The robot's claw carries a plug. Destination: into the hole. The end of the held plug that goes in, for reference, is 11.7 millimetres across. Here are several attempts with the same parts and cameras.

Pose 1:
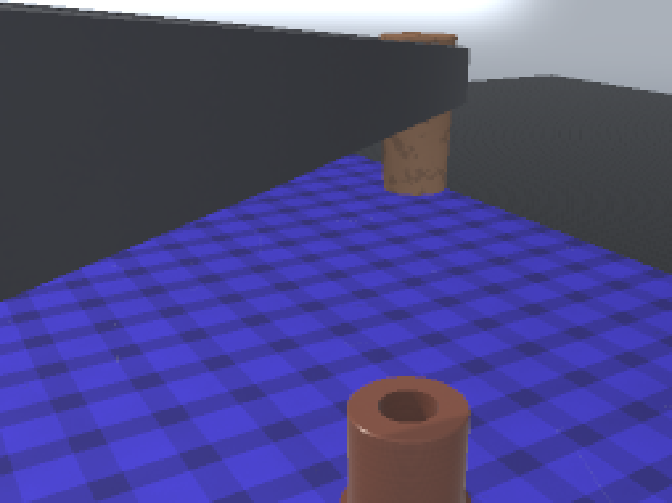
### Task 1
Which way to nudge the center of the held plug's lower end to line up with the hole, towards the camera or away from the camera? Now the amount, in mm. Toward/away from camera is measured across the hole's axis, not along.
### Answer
0.0 mm

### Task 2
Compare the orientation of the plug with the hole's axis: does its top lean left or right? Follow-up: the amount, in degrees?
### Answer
0°

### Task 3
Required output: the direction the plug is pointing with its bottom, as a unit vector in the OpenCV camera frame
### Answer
[-0.01, 0.89, 0.46]

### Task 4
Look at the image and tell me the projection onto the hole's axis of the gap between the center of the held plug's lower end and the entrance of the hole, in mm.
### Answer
44.9

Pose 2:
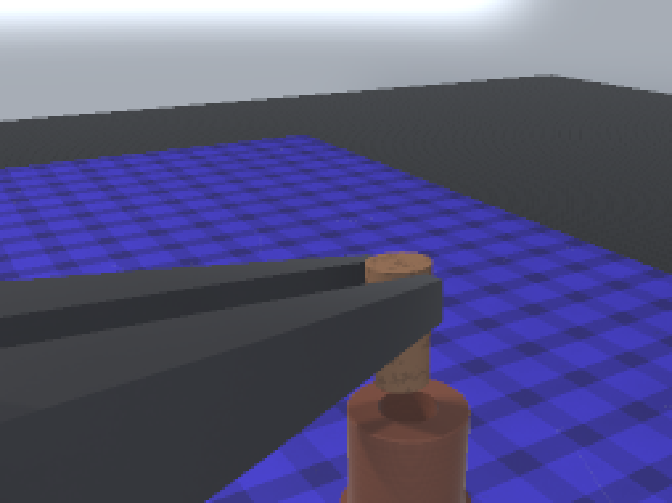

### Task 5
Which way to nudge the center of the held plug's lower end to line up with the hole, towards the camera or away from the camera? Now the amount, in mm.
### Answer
1.3 mm away

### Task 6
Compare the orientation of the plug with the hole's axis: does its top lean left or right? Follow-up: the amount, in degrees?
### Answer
3° left

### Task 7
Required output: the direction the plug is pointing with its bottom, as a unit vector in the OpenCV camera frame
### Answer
[0.03, 0.91, 0.42]

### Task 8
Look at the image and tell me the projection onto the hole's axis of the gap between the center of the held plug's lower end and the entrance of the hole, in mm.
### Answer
6.6

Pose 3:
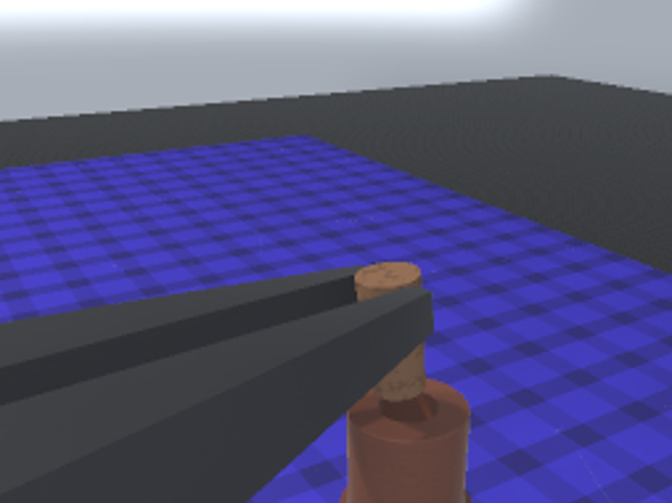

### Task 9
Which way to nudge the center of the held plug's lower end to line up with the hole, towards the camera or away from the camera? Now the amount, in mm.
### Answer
0.7 mm towards

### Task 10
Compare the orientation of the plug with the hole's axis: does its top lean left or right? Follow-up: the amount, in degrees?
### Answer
6° left

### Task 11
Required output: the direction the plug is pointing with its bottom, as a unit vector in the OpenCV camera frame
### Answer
[0.09, 0.88, 0.47]

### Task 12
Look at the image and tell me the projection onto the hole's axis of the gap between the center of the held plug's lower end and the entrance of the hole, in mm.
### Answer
4.1

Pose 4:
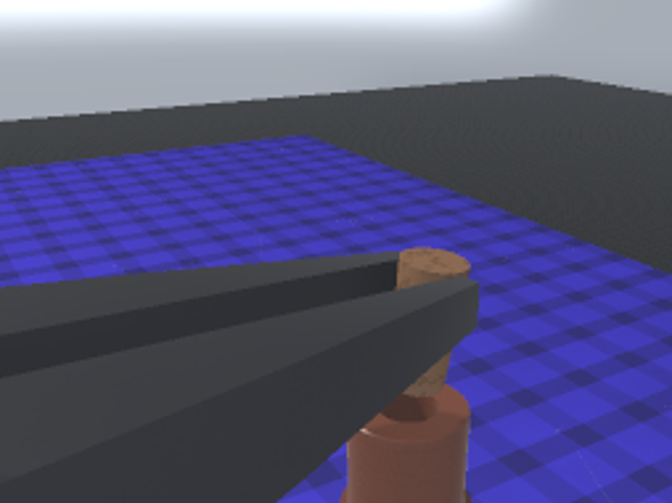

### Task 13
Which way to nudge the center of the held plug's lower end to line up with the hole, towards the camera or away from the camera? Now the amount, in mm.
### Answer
7.1 mm away

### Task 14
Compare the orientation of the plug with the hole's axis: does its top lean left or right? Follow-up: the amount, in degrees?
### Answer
6° right

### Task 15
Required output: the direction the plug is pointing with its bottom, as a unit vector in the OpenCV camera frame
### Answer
[-0.12, 0.89, 0.45]

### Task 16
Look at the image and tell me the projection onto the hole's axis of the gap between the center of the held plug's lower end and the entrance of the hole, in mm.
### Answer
9.8

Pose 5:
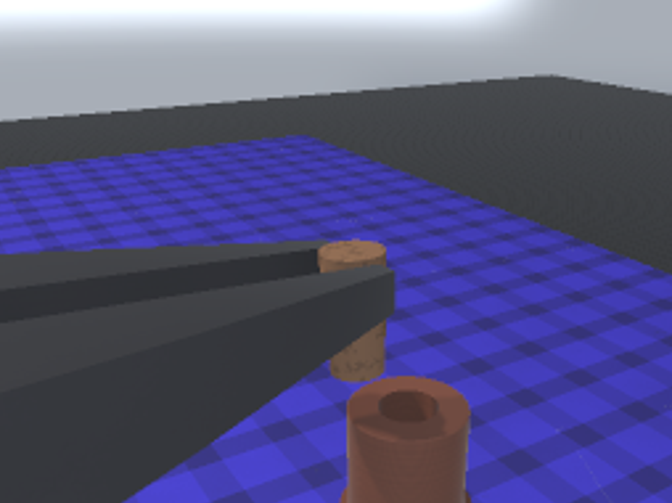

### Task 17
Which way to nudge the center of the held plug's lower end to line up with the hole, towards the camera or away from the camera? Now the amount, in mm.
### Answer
0.7 mm away

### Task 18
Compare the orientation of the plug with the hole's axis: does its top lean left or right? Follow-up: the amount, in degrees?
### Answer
2° left

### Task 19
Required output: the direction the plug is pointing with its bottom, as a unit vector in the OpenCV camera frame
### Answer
[0.02, 0.90, 0.43]

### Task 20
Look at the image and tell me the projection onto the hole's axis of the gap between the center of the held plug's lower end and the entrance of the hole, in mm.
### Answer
8.8

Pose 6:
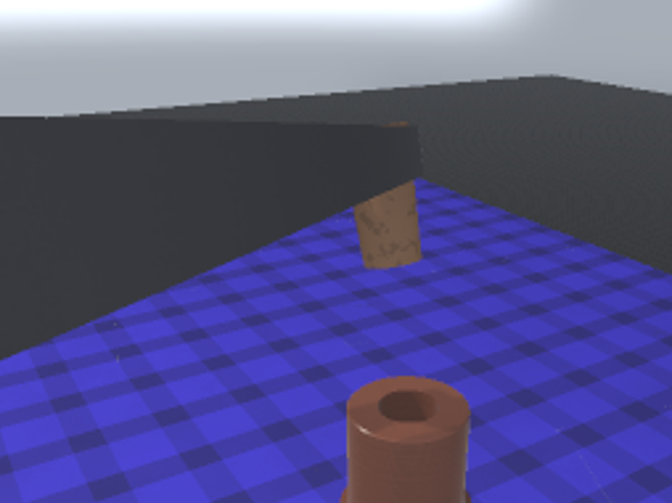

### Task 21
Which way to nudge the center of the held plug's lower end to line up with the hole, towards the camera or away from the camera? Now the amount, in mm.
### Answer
1.6 mm towards

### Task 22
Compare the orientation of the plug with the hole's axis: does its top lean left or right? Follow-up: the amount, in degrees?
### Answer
9° left

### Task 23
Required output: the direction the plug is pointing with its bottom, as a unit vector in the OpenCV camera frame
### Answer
[0.15, 0.95, 0.29]

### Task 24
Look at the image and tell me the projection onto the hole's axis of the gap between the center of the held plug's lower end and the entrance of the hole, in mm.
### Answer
30.2

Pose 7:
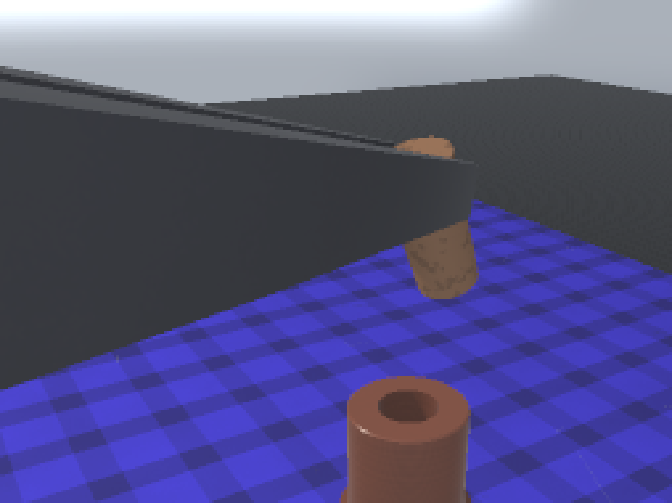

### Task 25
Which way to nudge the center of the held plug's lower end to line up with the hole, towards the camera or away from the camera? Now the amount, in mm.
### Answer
5.8 mm away

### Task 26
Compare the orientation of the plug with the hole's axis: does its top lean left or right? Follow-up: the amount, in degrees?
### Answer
15° left

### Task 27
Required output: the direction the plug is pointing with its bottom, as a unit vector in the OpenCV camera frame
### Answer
[0.27, 0.71, 0.65]

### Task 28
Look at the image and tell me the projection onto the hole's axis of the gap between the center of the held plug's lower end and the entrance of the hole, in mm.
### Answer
30.1

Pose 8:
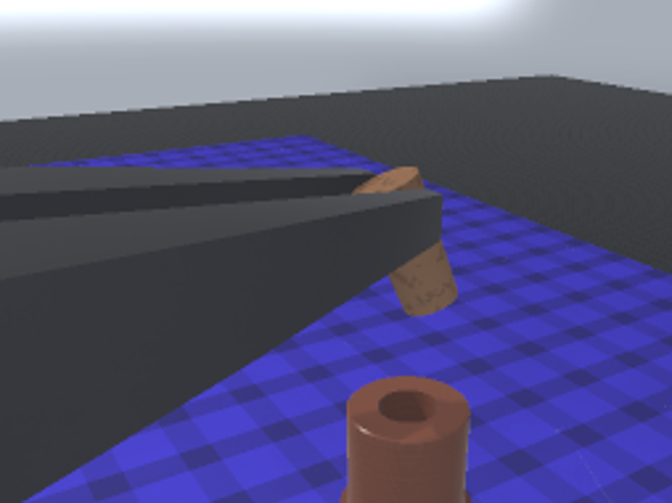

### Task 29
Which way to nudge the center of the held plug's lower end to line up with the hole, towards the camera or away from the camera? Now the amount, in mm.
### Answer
0.7 mm towards

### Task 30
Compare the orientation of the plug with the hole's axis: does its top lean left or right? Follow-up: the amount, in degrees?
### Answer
21° left

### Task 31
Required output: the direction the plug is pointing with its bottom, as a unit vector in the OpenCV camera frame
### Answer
[0.36, 0.81, 0.46]

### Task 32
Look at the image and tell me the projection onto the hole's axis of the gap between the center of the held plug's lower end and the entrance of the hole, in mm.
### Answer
23.1
